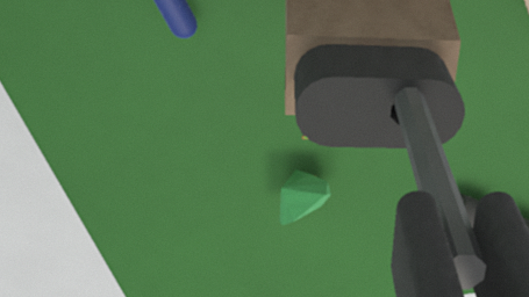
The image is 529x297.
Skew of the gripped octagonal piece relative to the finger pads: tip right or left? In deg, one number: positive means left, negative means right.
0
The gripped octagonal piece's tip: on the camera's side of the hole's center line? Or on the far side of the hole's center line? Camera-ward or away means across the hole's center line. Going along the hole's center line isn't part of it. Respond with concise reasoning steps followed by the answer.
Tip at (409, 100), hole at (405, 111)
Gap along the axis ≈ 1.2 mm
Pushed straight in, it lands at (408, 98)
Its miss has a component of 11.4 px towards the camera
Scale that way ≈ 3.44 px/mm
Offset = 11.4 / 3.44 = 3.3 mm
=> Camera's side
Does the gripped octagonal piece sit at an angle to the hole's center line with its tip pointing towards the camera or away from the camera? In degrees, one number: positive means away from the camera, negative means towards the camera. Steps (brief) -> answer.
If it were straight, the gripped octagonal piece would be seen about 27° from end-on
It's seen about 26° from end-on
Its tail end leans 27 - 26 = 1° towards the camera, so its tip points away from the camera
=> 1
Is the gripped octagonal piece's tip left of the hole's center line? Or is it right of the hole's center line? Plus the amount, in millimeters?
1.9 mm right
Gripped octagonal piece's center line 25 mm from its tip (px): (423, 146)
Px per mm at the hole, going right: 3.9
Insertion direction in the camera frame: [-0.09, -0.50, 0.86]
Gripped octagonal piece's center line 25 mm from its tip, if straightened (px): (425, 147)
